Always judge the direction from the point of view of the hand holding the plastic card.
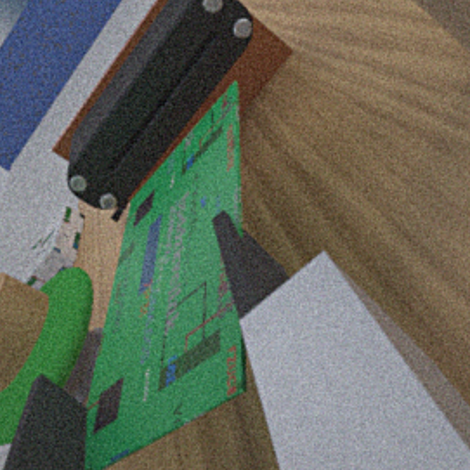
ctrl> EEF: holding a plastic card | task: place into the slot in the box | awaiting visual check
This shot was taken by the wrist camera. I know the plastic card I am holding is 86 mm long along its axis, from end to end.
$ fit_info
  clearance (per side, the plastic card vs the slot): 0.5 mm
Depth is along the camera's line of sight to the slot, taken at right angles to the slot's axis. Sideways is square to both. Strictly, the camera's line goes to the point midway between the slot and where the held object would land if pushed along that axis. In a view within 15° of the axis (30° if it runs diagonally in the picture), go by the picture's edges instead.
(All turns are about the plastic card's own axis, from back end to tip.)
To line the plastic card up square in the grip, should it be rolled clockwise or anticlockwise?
Clockwise
